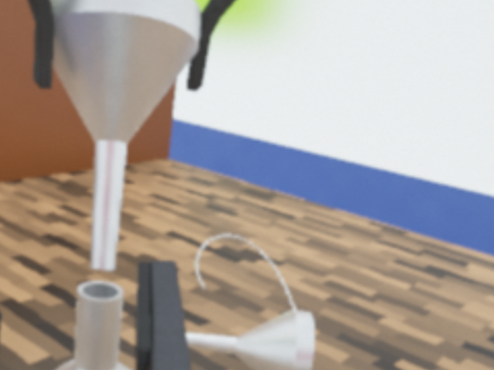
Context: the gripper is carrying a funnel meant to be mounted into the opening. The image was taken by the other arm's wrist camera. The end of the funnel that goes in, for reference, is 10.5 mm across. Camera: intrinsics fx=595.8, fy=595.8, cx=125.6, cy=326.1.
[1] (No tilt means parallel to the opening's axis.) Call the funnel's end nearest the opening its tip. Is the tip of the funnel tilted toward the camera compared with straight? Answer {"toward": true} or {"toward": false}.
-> {"toward": true}
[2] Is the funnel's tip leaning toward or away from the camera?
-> It's leaning toward the camera.
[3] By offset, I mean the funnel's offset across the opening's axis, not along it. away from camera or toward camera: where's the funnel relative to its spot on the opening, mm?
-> toward camera, 7.8 mm
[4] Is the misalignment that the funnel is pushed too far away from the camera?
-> No
